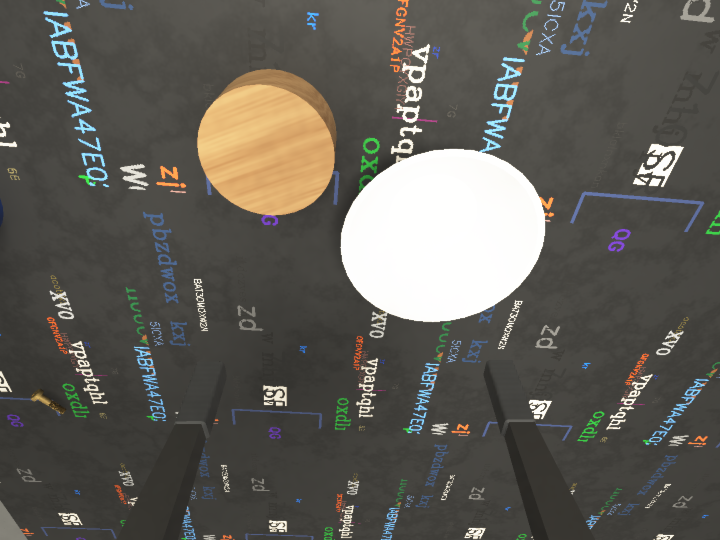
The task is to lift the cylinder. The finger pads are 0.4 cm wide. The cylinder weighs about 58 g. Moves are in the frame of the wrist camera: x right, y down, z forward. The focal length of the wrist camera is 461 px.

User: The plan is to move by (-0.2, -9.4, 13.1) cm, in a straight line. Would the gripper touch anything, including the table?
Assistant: Yes.

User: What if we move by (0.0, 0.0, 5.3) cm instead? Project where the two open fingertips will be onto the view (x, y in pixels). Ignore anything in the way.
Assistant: (263, 341) and (450, 340)

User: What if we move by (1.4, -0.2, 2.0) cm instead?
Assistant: (284, 350) and (510, 349)
